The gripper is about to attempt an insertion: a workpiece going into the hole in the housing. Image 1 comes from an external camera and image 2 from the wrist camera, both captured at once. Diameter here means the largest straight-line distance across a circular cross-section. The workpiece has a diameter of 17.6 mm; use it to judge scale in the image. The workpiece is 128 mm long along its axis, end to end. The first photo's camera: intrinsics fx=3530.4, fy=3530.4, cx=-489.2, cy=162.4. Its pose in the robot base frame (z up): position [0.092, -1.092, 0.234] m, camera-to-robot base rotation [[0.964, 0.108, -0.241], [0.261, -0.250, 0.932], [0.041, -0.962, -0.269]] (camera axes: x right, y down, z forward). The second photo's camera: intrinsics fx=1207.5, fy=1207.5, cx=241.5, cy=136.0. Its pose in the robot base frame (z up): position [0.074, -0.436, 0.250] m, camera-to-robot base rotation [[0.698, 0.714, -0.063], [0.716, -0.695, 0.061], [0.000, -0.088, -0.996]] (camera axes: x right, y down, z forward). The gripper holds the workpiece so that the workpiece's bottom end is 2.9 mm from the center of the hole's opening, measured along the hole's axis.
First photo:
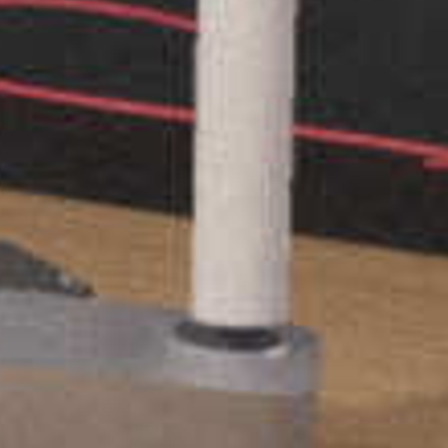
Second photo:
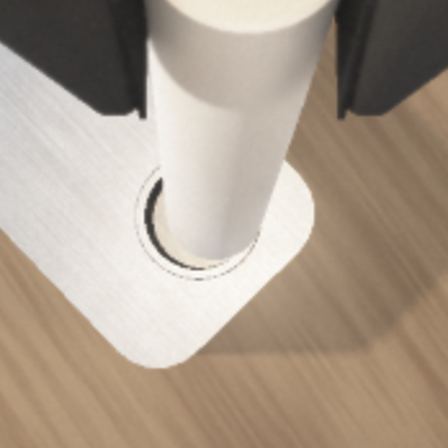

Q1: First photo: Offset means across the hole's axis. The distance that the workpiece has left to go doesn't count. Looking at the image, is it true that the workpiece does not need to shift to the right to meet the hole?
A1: Yes
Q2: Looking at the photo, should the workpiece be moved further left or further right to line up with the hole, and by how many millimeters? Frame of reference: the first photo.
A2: Further left, 1.9 mm
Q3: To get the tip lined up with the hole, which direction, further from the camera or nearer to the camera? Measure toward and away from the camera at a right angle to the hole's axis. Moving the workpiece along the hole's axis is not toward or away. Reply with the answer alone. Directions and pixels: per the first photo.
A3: nearer
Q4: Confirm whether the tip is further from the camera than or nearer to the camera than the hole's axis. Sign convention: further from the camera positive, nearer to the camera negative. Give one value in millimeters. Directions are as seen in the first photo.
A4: +2.6
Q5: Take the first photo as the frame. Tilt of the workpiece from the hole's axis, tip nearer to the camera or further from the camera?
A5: nearer
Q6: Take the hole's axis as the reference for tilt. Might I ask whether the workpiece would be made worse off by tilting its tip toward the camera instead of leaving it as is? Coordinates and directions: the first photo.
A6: Yes
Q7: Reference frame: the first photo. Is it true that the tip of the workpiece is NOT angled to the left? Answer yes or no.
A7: yes
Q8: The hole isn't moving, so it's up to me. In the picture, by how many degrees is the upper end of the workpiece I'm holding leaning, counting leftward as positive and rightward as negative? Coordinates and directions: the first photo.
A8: 4°
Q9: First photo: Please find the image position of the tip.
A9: (239, 318)
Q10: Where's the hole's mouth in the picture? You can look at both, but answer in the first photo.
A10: (227, 335)
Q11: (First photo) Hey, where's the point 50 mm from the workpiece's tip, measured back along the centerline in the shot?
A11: (245, 56)
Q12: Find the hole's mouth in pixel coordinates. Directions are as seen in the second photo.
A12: (198, 215)
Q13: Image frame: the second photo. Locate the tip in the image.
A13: (215, 212)
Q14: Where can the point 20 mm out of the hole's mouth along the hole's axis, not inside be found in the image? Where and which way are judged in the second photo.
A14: (193, 213)
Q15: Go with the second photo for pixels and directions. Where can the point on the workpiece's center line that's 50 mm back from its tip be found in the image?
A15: (222, 149)
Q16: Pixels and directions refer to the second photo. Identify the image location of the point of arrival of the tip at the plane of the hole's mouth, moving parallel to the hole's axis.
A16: (215, 212)
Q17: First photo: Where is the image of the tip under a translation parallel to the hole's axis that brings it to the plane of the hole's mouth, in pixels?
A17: (237, 332)
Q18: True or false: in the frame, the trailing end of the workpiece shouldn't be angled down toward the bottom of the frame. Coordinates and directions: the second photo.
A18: False
